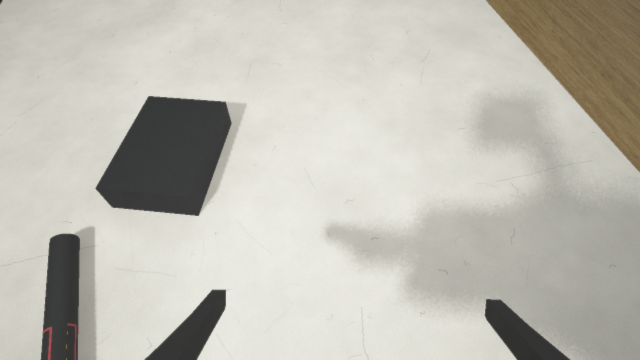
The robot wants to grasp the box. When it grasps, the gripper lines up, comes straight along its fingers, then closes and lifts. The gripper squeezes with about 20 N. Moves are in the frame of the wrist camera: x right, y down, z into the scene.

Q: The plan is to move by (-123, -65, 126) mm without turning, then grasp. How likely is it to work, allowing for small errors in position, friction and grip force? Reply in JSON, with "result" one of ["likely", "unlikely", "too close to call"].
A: {"result": "likely"}

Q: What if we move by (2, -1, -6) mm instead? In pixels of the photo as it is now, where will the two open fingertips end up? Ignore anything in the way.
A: (228, 300) and (500, 310)

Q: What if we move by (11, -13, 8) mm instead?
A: (258, 258) and (504, 266)

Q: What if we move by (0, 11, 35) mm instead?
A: (245, 297) and (450, 305)

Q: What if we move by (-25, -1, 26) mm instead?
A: (185, 277) and (401, 284)
